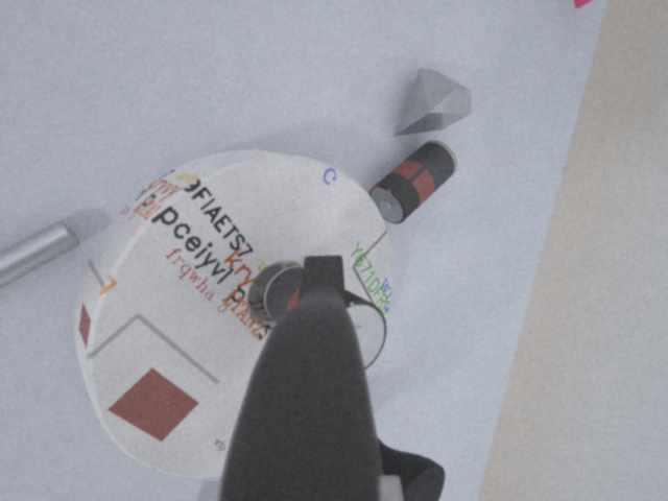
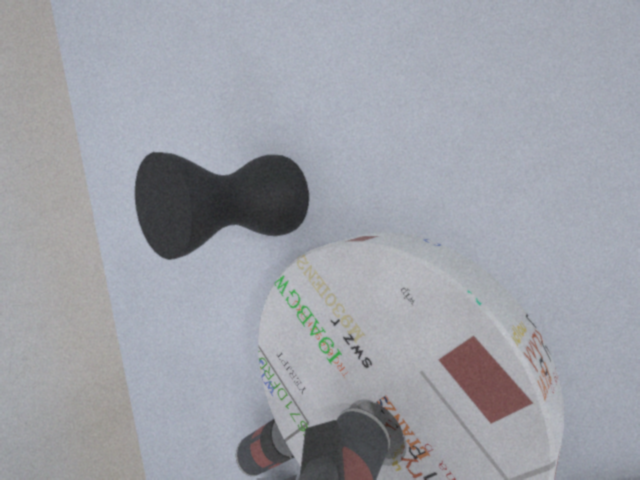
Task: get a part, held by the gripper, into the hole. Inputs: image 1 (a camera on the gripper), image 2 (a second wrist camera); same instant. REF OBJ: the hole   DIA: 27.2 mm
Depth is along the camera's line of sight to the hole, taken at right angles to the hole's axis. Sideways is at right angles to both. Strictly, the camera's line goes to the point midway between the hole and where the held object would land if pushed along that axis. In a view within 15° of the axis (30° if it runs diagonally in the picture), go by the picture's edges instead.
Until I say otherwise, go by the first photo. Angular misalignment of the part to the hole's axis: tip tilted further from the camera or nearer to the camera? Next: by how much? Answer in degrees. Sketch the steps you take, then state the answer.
Tip at [292, 295]
10 mm back along its center line: [302, 302]
If it were straight, that would be at [305, 303]
The difference has a component of 3.5 px nearer to the camera
At about 1.77 px/mm, that's 3.5 / 1.77 = 2.0 mm
Its tail end leans asin(2.0 / 10) = 12° that way, so its tip points further from the camera
Answer: Further, 12 degrees

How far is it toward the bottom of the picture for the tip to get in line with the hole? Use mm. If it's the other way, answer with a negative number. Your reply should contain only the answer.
2.9

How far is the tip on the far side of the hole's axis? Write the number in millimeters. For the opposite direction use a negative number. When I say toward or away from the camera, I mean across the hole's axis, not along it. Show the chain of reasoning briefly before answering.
The first photo: tip at [292, 295], hole at [279, 294]
The second photo: tip at [363, 432], hole at [375, 432]
Let g be the gap along the axis, d the offset away from the first photo's camera, and s the offset downward in the first photo
s ≈ -2.9 mm
In the first photo it looks 4.6 mm out along the axis: 0.64 g + 0.77 d + 0.01 s = 4.6
In the second photo it looks -3.7 mm across the axis (right is positive): -1.0 d - 0.08 s = -3.7
Solving: g = 2.5 mm, d = 3.9 mm
Answer: 3.9

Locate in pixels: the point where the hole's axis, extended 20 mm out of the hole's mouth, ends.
[306, 312]

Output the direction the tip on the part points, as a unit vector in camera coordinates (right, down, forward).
[-0.50, -0.19, 0.85]

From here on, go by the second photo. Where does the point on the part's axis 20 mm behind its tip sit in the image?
[345, 465]

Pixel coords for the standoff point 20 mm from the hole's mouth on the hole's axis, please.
[350, 459]

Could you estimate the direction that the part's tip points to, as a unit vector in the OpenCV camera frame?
[0.46, -0.24, 0.86]

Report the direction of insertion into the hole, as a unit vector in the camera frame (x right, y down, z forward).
[0.62, -0.16, 0.77]

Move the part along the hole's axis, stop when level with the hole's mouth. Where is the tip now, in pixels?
[365, 429]

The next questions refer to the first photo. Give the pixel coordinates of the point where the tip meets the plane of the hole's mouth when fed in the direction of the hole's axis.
[288, 293]

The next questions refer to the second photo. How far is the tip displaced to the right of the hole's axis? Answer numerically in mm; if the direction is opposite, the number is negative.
-3.7
